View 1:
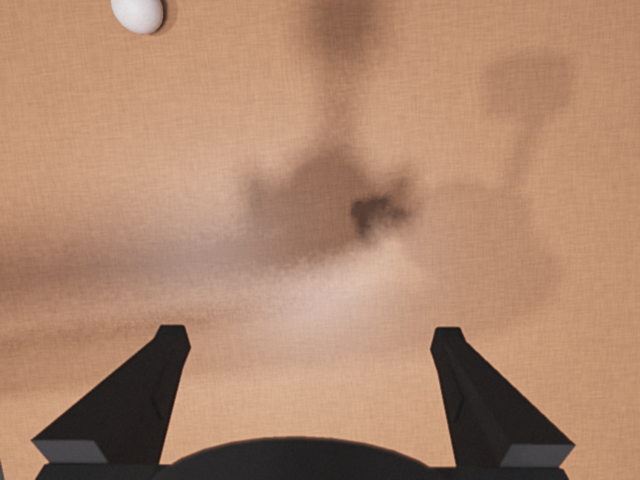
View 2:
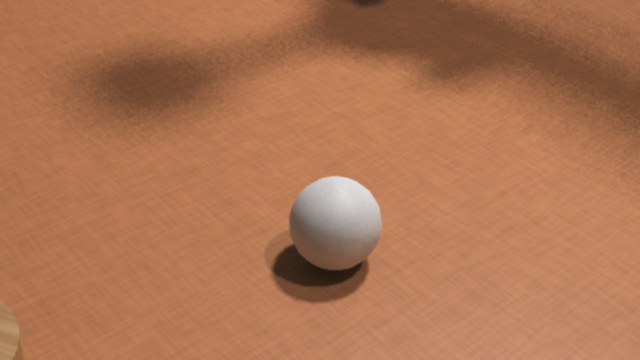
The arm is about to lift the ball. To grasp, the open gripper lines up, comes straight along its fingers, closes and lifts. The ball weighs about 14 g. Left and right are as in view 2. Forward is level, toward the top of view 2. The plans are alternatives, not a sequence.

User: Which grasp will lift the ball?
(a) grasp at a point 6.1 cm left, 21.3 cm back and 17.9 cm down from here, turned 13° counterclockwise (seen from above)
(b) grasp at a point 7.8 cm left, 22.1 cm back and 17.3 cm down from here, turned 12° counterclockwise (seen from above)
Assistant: (b)

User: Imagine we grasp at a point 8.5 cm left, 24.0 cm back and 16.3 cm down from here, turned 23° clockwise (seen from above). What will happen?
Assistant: It slips out as the fingers close.

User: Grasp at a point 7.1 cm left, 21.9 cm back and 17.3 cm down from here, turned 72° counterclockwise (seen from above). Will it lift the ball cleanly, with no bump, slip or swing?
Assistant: Yes
